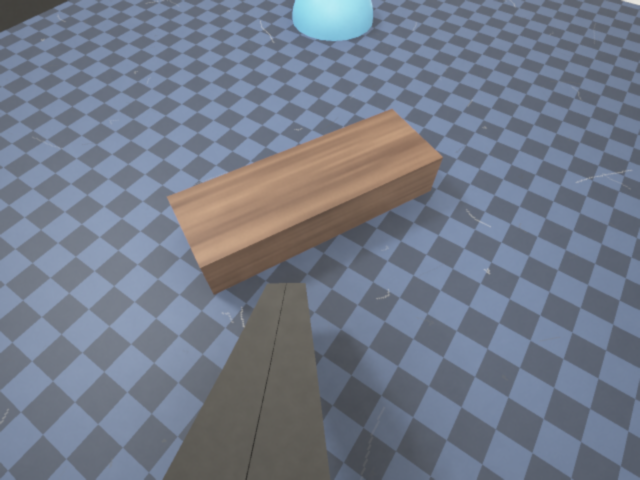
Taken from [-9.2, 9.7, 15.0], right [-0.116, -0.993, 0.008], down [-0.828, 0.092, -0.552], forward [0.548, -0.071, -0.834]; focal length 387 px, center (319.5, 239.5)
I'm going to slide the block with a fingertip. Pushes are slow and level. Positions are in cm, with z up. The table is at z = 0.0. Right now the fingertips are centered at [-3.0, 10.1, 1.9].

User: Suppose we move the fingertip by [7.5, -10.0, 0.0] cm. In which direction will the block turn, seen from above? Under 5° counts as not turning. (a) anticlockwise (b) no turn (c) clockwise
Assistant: b
